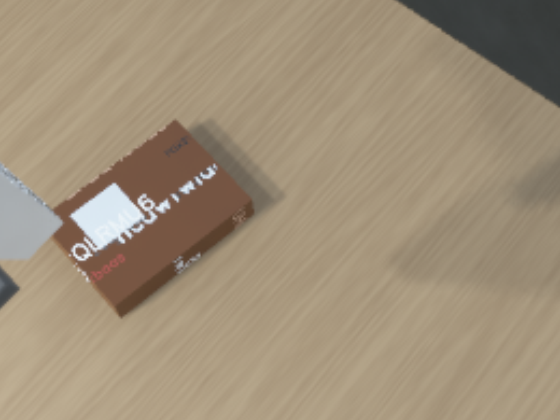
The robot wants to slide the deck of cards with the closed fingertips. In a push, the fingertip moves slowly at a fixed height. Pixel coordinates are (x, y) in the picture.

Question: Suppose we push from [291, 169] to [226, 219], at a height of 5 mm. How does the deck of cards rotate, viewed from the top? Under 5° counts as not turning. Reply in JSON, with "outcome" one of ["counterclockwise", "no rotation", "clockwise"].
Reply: {"outcome": "clockwise"}
